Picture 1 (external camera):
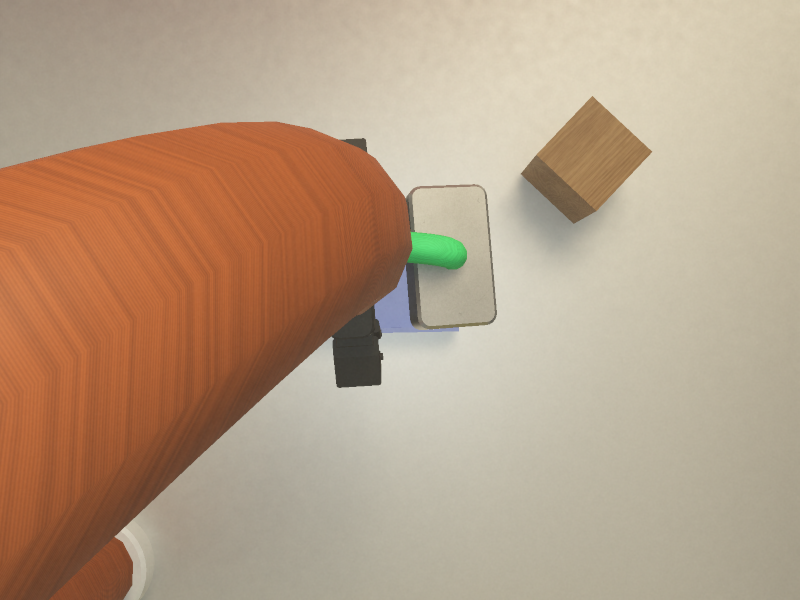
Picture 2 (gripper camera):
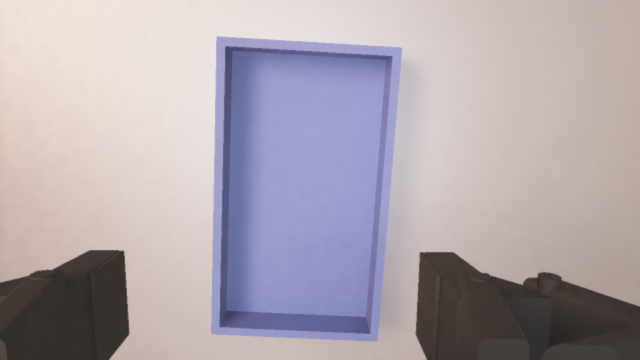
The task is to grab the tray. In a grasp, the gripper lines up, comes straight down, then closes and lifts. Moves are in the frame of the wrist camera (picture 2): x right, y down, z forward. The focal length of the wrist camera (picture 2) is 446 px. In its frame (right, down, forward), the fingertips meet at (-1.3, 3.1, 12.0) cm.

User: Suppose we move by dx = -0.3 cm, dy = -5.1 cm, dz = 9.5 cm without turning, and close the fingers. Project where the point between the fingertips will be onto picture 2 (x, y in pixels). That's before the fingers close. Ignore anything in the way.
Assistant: (287, 136)

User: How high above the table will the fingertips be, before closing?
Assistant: 1.0 cm

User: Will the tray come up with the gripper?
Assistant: No.
